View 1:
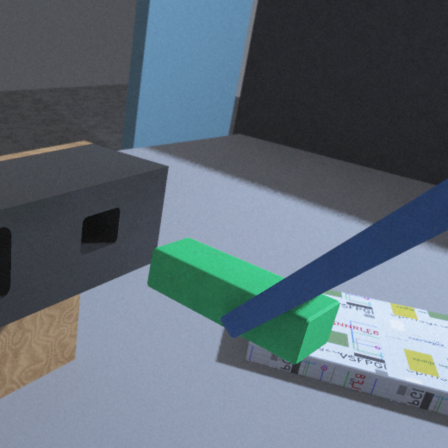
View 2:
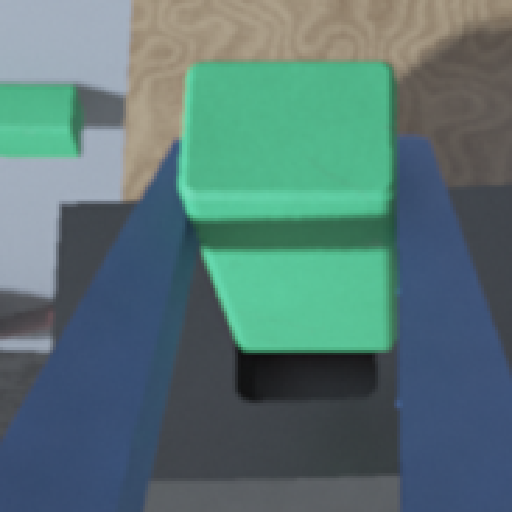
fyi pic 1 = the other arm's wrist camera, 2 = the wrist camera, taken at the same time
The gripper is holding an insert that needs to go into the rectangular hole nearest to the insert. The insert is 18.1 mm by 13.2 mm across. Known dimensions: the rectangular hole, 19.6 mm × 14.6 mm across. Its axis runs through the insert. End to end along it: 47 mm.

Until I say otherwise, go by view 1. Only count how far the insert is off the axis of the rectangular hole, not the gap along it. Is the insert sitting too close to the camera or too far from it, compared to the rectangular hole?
Too close

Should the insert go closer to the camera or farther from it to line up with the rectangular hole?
Farther

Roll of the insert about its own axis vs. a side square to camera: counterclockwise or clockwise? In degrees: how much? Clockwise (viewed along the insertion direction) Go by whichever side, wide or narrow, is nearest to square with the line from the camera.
counterclockwise, 28°

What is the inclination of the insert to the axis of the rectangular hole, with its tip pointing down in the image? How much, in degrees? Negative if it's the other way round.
-1

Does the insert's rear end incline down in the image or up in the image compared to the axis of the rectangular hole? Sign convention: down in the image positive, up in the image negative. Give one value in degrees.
1

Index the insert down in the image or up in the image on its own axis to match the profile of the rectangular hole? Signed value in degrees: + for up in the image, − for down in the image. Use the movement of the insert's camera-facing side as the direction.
-2

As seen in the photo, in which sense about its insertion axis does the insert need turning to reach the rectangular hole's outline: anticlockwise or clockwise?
anticlockwise

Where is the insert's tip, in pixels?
(167, 260)

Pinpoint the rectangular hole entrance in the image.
(100, 230)

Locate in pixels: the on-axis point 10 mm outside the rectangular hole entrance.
(121, 240)

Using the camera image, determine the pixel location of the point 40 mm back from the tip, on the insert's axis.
(291, 320)

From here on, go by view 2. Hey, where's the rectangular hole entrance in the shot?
(305, 349)

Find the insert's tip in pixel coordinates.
(317, 296)

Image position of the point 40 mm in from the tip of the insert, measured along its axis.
(294, 159)

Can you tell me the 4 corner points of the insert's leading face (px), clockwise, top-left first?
(246, 247), (390, 247), (391, 345), (242, 345)

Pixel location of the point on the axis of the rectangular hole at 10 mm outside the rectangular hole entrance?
(298, 330)

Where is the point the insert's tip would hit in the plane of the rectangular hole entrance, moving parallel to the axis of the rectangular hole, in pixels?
(337, 365)

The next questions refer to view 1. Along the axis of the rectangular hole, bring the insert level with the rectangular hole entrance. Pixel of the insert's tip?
(92, 227)
